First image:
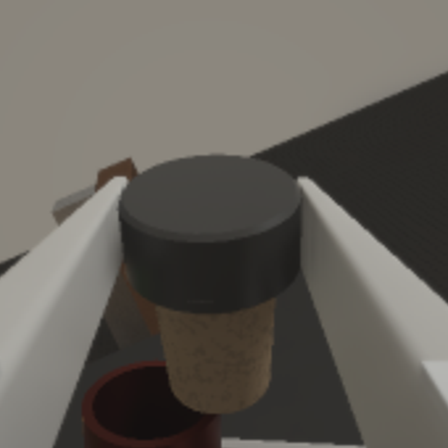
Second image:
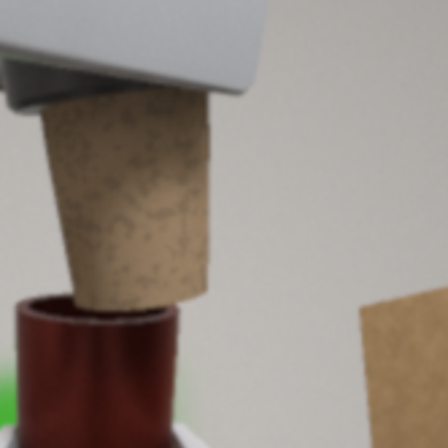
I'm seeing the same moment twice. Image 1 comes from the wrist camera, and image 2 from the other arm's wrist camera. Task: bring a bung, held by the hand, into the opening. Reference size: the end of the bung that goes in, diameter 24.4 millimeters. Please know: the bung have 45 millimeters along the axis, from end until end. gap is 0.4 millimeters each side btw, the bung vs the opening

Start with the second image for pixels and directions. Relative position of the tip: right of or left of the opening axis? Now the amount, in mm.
7 mm right
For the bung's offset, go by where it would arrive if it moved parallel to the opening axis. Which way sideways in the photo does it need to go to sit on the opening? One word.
left
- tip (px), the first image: (219, 376)
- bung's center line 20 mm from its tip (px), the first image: (215, 300)
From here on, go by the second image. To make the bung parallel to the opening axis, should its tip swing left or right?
left
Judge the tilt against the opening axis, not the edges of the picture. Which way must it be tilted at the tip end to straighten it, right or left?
left
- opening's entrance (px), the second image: (97, 306)
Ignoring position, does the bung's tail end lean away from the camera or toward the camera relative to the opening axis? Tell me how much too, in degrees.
1.3° toward
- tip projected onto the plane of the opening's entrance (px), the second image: (139, 322)
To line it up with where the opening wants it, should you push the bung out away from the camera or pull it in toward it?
Push out
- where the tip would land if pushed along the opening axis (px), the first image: (219, 394)
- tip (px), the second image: (141, 294)
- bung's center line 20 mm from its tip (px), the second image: (129, 163)
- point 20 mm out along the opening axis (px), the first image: (147, 317)
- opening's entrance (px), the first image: (151, 399)
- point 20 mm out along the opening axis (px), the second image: (100, 190)
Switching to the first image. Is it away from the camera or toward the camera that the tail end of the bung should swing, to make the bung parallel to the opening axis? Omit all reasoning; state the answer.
away
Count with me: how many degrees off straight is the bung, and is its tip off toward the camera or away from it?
7.5 degrees, away from the camera.
